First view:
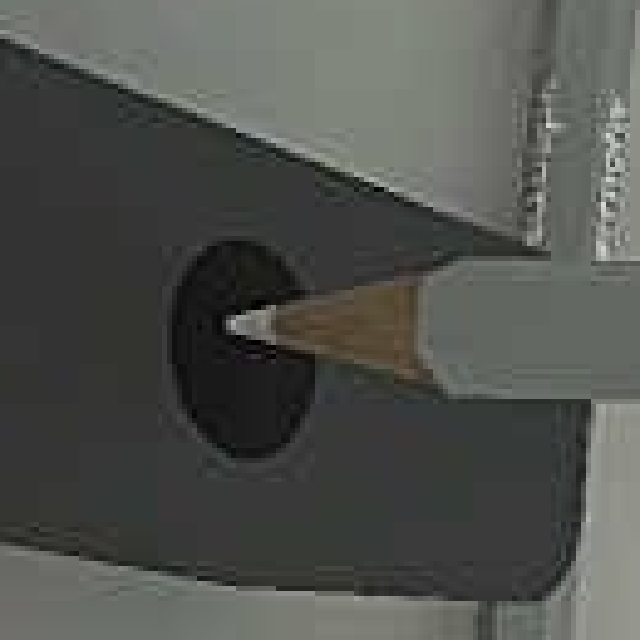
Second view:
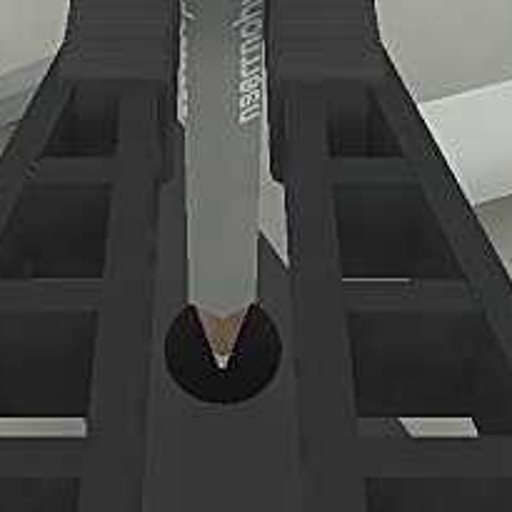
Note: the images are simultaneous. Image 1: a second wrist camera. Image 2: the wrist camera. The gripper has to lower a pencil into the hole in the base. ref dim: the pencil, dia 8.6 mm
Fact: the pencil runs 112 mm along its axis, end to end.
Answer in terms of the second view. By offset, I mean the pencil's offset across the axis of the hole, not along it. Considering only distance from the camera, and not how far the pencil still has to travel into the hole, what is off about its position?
It is too close to the camera
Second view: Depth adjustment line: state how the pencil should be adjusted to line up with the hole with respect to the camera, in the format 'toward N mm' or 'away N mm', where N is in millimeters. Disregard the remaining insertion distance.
away 2.3 mm
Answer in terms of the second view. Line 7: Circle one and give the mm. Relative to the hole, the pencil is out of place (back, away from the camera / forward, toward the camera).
Forward, toward the camera, 2.3 mm
